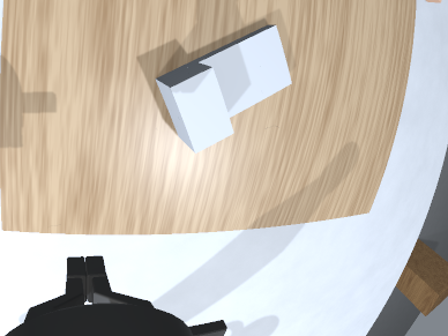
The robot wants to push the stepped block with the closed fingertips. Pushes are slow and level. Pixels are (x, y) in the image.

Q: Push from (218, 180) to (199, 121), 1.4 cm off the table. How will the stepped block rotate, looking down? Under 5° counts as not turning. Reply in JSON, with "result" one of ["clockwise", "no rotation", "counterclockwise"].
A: {"result": "clockwise"}
